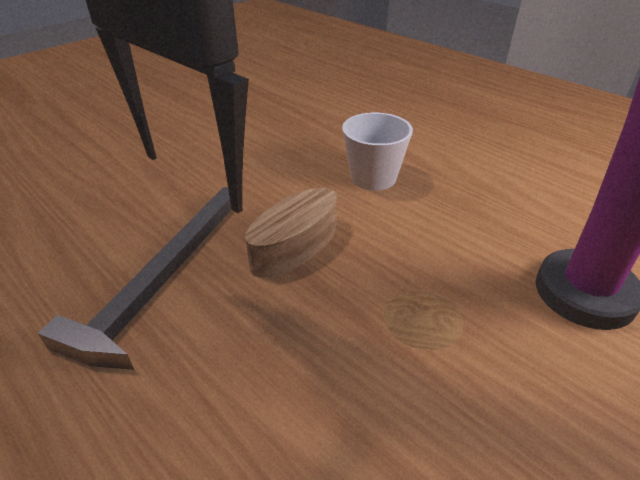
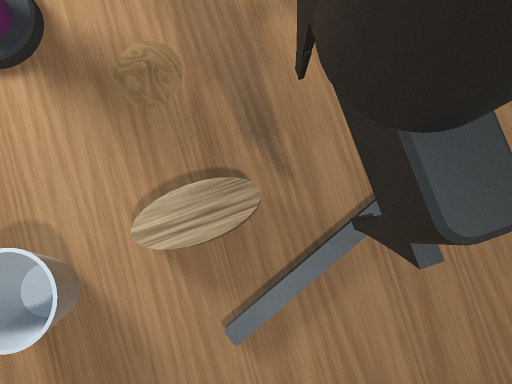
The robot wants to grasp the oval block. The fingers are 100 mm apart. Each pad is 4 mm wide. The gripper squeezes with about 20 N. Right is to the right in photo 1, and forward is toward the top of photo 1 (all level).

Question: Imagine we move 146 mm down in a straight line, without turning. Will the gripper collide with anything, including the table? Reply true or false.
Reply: true
